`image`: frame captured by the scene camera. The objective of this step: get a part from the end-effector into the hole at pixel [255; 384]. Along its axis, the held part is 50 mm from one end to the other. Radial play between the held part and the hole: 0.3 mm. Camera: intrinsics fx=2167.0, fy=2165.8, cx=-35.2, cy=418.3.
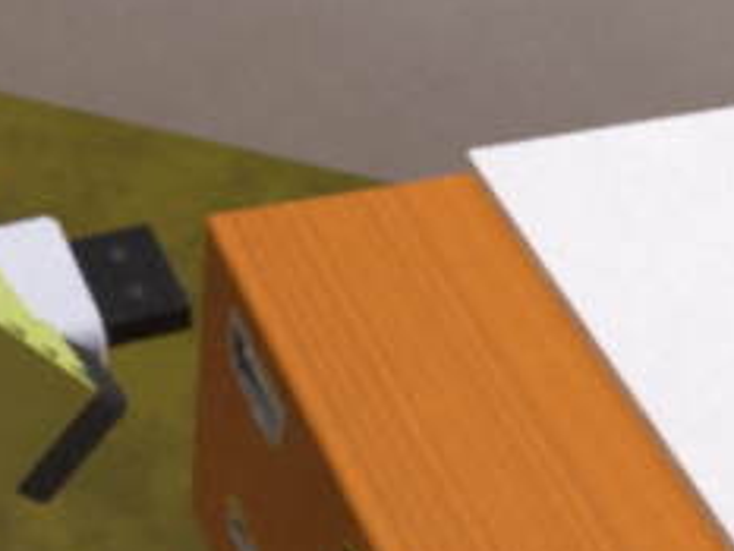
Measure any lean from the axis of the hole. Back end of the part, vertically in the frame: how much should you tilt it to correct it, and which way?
3°, up
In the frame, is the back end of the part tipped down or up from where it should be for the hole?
down
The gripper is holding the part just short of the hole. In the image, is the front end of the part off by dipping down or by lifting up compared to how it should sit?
up
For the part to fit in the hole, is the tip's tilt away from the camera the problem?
No
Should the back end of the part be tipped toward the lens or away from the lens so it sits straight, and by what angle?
Toward the lens, 3°
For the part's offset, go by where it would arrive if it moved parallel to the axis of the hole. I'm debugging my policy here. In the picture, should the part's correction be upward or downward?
Downward
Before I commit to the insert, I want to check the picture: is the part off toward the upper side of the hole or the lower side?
It's off toward the upper side in the picture.
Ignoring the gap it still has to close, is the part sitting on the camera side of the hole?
Yes
